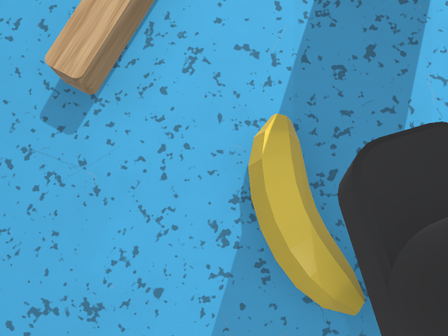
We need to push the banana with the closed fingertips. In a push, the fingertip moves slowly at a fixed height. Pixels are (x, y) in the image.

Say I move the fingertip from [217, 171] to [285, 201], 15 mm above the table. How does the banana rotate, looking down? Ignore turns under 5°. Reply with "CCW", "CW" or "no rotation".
CW
